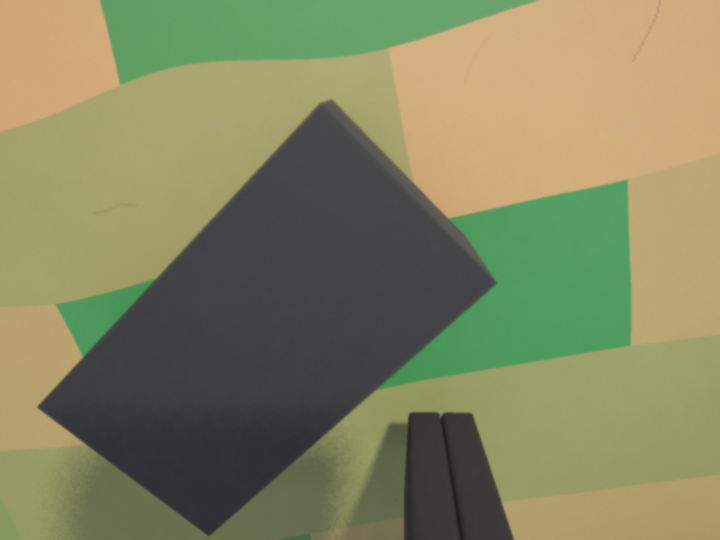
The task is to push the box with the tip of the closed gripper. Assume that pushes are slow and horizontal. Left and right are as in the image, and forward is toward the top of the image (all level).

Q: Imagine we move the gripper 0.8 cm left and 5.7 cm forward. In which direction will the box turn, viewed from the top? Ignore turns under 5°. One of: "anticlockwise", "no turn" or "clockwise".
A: anticlockwise

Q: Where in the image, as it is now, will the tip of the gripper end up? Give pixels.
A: (404, 185)

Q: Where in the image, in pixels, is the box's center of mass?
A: (271, 313)

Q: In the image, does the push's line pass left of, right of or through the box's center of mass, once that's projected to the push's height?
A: Right of it

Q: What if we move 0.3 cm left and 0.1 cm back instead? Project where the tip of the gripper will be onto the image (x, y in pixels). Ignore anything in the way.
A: (424, 456)

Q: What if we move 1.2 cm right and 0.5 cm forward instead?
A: (493, 432)
